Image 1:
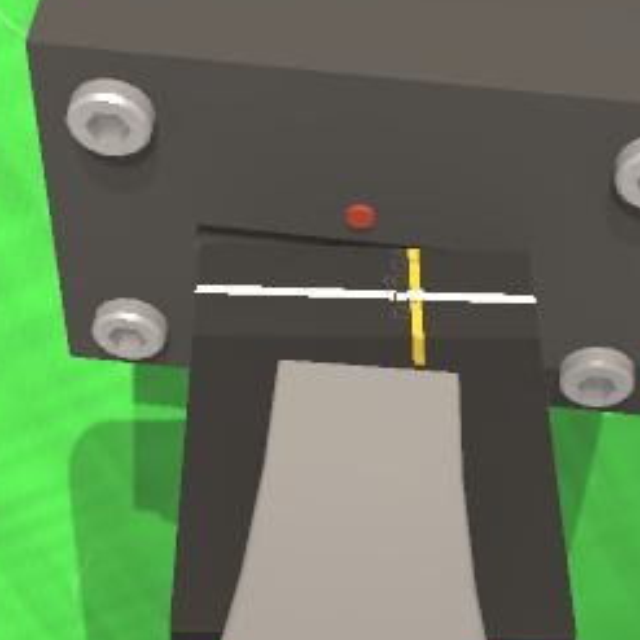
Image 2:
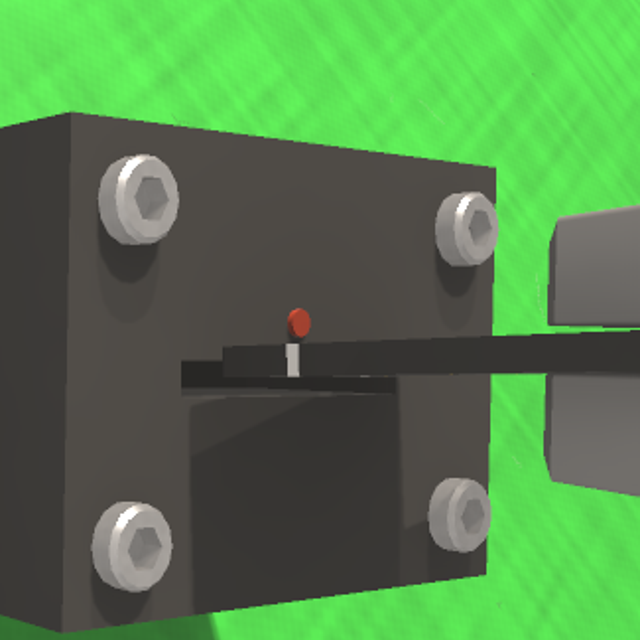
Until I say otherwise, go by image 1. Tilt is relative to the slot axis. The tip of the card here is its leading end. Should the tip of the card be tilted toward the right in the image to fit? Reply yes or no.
yes
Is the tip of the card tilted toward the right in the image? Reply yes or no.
no
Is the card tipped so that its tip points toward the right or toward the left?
Its tip points toward the left.
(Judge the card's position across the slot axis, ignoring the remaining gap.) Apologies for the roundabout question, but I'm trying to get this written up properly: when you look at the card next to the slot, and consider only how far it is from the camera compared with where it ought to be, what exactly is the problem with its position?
It's too close to the camera
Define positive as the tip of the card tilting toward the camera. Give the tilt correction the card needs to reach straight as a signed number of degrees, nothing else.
2.8
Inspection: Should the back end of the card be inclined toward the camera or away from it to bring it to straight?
The back end should be inclined 2.8° away from the camera.
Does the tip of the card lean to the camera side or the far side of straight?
It leans to the far side, by 2.8°.
